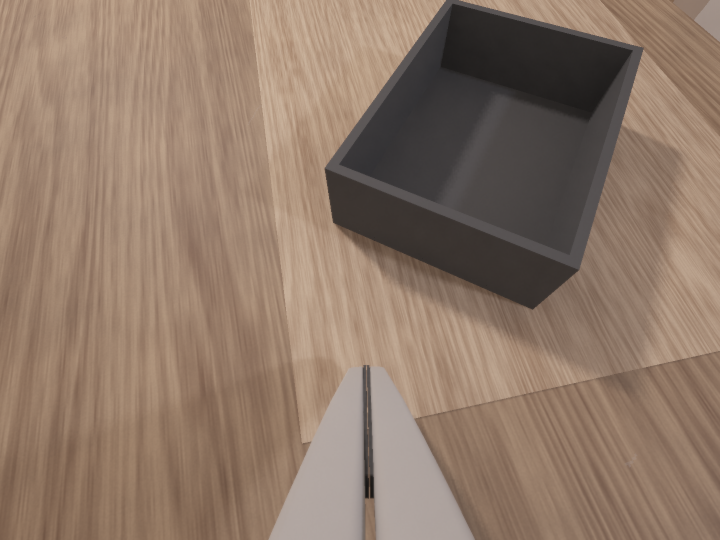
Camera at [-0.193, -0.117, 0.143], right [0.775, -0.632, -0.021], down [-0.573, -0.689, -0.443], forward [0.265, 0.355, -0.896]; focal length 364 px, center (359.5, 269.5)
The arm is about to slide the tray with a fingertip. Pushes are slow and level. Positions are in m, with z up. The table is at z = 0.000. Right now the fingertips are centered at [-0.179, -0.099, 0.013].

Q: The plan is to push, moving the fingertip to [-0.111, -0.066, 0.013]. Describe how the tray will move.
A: It slides along with almost no turn.

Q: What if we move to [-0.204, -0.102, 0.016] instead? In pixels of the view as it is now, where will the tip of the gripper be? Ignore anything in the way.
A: [312, 431]
